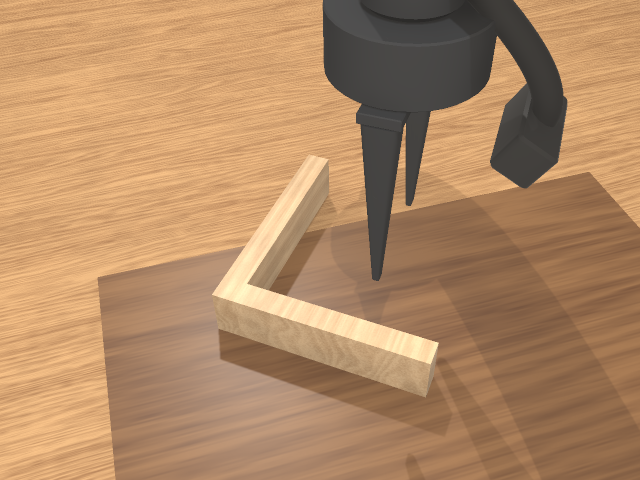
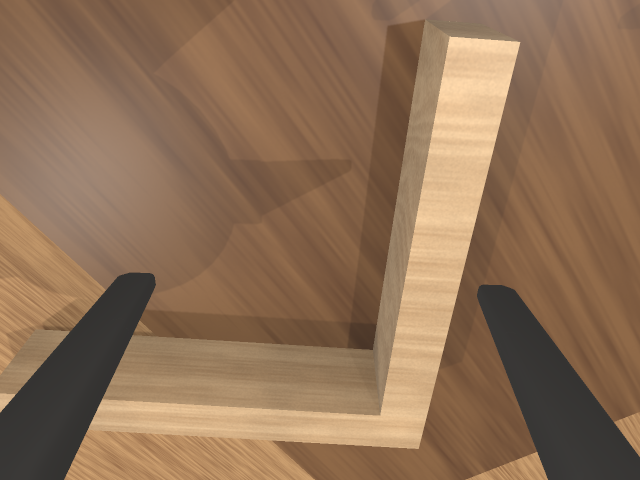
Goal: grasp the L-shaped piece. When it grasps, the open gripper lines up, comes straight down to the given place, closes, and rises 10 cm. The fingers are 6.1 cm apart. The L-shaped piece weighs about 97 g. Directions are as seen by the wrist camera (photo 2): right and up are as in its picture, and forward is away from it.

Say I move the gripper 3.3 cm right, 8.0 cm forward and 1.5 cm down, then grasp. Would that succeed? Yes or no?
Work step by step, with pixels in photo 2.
Open fingertips: (324, 305) and (499, 311)
Their height above the table: 1.9 cm
Way in: clear.
The fingers overlap it by 1.5 cm from their tips.
Width at the pads: 1.6 cm
Once gripped, the pads press on it head-on.
Weight: about 97 g
Center of mass: (302, 327), 4.0 cm horizontally from the middle of where it's gripped
The pads can hold that.
Answer: Yes
